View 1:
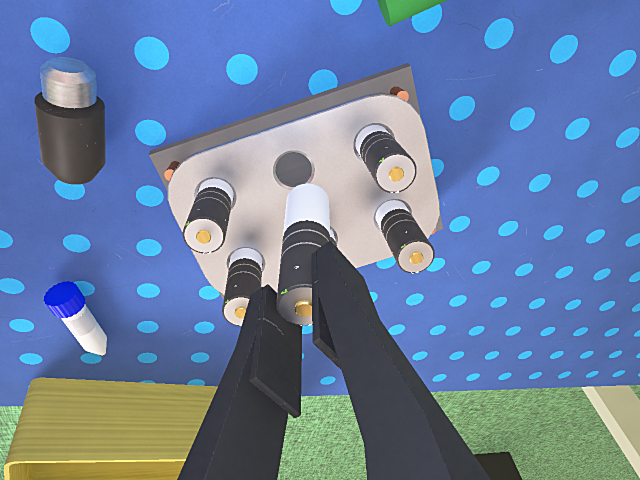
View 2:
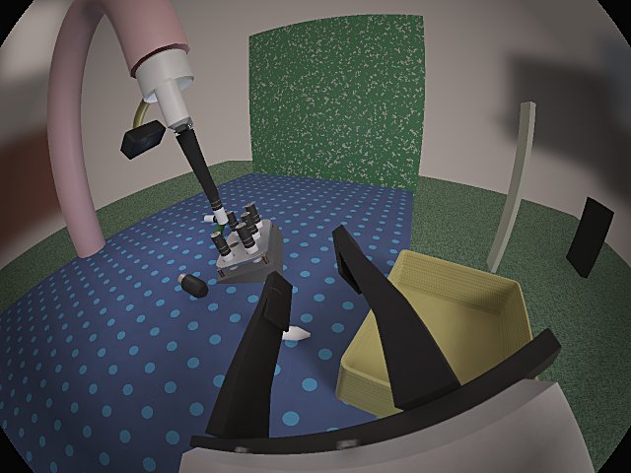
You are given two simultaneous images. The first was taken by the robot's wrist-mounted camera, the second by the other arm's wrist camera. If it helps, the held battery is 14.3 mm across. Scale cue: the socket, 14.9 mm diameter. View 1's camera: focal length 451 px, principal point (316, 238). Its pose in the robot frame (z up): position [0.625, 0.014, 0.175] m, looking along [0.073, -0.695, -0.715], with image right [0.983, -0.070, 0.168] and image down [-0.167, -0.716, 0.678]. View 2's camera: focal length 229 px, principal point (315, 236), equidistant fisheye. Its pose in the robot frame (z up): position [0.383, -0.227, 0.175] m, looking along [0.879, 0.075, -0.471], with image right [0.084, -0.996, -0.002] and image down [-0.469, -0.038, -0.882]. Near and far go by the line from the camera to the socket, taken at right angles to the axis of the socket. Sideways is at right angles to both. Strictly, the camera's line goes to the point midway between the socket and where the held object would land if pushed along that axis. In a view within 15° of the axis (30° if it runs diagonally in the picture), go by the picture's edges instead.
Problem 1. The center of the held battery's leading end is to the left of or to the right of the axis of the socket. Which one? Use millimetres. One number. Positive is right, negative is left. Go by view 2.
1.5
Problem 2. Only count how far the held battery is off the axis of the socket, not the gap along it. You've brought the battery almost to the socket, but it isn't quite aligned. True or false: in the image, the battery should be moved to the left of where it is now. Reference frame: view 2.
True
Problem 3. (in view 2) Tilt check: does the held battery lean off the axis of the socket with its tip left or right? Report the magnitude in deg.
Left, 3.1°
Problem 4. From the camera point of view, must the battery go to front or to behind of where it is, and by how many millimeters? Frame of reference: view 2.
To front, 2.9 mm
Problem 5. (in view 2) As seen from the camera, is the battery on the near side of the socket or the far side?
far
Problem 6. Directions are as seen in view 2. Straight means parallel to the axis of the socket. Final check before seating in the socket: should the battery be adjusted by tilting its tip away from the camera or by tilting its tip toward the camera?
It should be adjusted by tilting its tip 9.3° toward the camera.
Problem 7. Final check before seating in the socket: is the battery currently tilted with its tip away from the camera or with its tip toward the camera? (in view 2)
It is tilted with its tip 9.3° away from the camera.
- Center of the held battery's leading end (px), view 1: (307, 201)
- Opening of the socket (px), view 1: (293, 170)
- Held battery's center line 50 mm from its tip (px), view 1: (304, 306)
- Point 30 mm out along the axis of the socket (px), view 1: (297, 199)
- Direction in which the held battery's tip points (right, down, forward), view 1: [0.00, -0.59, 0.81]
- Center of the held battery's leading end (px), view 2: (223, 222)
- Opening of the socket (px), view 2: (233, 244)
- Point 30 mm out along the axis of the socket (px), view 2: (224, 225)
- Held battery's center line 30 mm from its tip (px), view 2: (215, 202)
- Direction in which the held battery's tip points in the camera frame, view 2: [0.16, 0.79, 0.59]
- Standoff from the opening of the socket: 34.5 mm
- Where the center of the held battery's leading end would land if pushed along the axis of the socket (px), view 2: (234, 243)
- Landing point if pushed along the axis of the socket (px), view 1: (301, 168)
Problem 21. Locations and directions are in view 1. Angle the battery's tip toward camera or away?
away
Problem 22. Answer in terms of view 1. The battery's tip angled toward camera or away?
toward
